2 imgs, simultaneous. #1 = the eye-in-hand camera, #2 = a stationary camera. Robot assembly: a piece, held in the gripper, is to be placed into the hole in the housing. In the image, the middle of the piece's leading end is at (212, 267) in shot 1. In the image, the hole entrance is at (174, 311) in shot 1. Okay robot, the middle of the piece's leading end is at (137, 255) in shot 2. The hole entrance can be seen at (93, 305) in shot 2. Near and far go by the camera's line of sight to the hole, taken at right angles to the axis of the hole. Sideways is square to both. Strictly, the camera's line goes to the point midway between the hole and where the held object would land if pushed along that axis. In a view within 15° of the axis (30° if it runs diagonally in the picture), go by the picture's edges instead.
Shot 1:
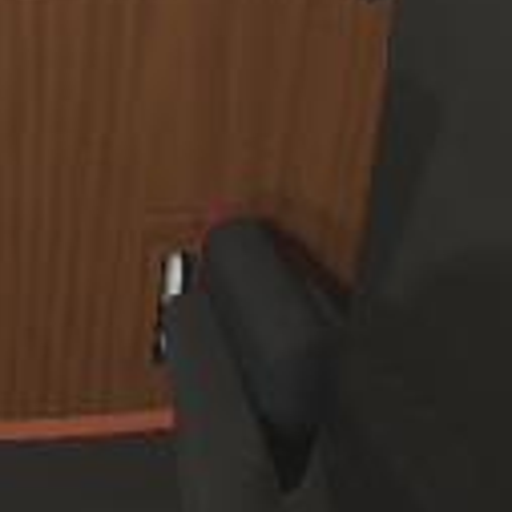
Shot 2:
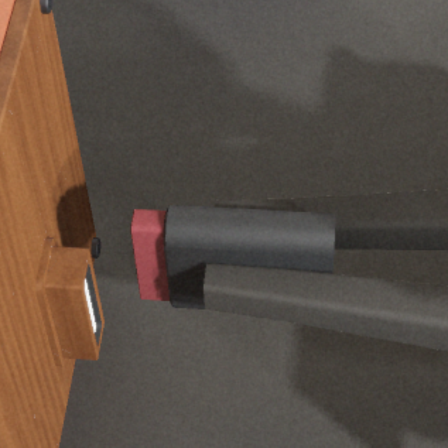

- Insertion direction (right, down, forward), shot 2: [-1.00, -0.05, 0.08]
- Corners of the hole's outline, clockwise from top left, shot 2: (88, 260), (102, 324), (97, 348), (83, 285)
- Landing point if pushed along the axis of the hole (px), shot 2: (86, 252)
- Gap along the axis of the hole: 11.8 mm
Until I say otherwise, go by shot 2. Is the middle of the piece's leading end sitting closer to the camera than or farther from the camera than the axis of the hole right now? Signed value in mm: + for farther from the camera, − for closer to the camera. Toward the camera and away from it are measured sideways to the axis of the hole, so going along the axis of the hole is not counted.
-13.7
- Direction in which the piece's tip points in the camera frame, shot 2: [-1.00, -0.05, 0.08]
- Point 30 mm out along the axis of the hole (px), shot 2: (218, 313)
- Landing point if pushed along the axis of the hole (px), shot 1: (196, 235)
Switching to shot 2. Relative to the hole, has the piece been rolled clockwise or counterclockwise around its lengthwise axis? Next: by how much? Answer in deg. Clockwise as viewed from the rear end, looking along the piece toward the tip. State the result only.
Clockwise, 2 degrees
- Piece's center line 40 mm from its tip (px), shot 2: (312, 265)
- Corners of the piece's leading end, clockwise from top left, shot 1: (204, 203), (239, 201), (218, 326), (185, 329)
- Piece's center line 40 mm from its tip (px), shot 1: (277, 408)
